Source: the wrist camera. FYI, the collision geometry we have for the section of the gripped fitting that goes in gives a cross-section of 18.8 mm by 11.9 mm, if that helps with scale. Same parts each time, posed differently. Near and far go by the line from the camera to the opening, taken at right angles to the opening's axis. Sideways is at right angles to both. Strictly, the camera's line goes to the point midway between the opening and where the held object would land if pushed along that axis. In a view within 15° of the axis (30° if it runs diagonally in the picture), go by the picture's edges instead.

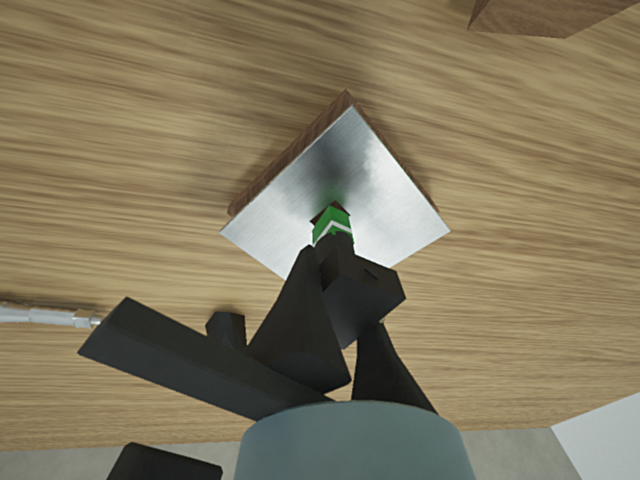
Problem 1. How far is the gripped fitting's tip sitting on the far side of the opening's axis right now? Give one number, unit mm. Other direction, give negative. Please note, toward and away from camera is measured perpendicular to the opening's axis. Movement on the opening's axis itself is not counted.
0.0

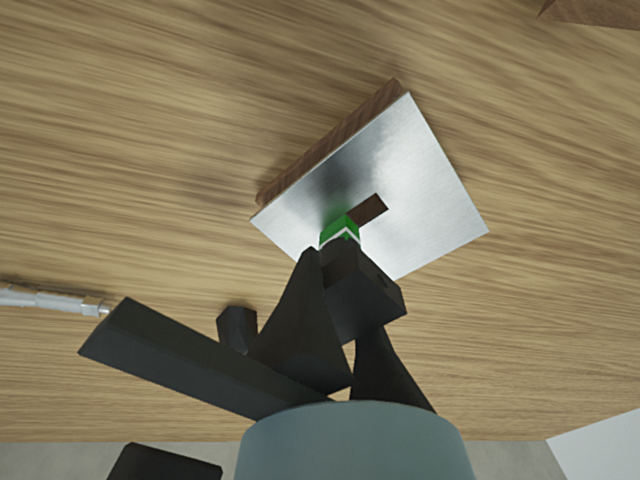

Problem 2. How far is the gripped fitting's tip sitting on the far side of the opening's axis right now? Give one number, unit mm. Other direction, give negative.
8.8

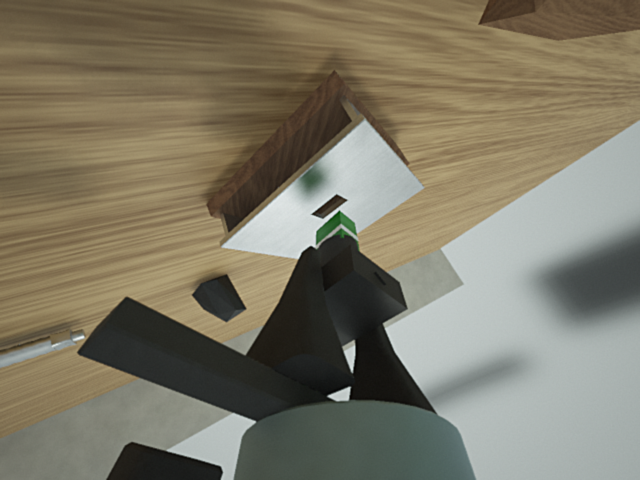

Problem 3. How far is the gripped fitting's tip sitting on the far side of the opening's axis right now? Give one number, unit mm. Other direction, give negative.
-1.1

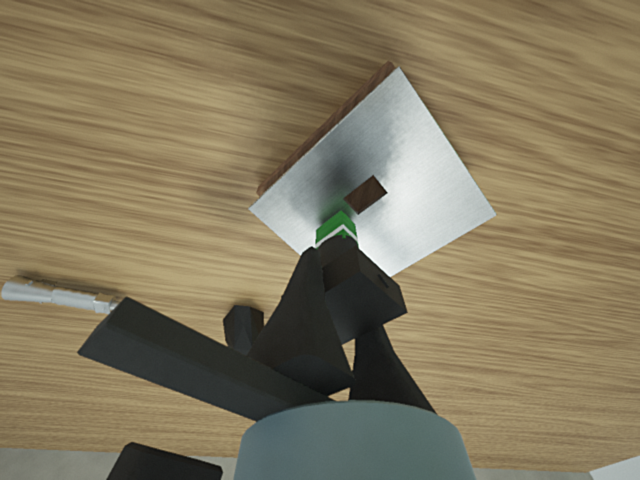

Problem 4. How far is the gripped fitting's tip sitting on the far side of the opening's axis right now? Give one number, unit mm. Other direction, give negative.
15.9

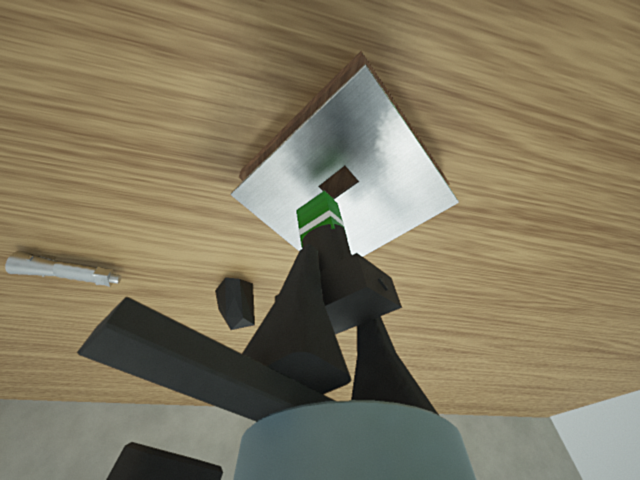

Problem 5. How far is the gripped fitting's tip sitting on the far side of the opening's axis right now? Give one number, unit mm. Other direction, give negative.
2.8

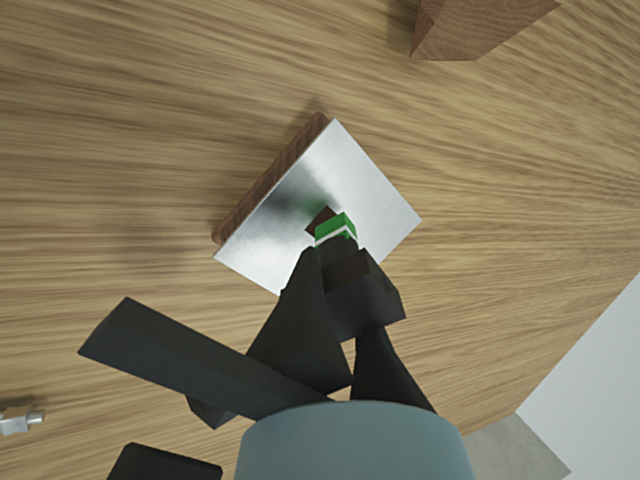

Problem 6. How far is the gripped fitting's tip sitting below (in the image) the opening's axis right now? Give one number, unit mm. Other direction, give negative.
-3.1

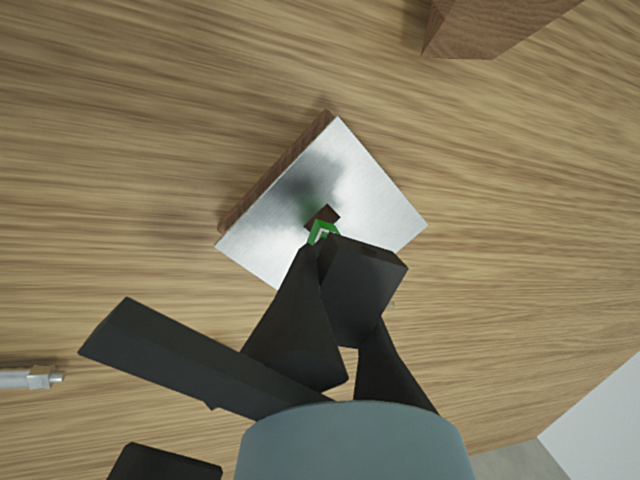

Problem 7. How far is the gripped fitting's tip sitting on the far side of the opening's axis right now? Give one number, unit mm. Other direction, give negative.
2.1

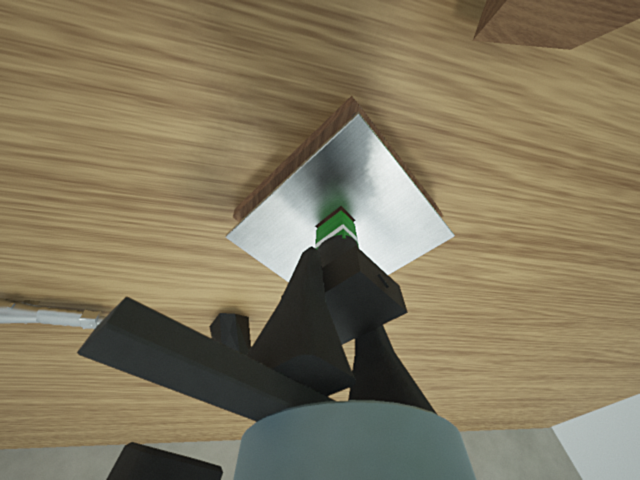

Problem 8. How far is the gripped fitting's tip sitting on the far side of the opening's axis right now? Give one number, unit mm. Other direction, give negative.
0.0
